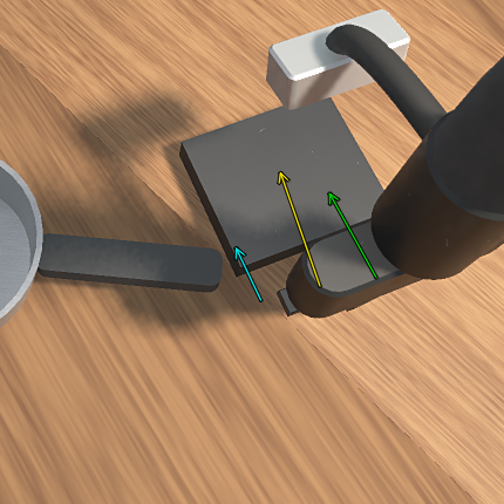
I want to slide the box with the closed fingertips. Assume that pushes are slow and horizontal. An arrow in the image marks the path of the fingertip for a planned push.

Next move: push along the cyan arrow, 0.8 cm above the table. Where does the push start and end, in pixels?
From (261, 300) to (236, 248)

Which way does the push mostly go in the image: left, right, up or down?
up

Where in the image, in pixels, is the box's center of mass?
(282, 181)

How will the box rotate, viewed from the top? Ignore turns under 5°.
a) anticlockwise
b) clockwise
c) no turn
b
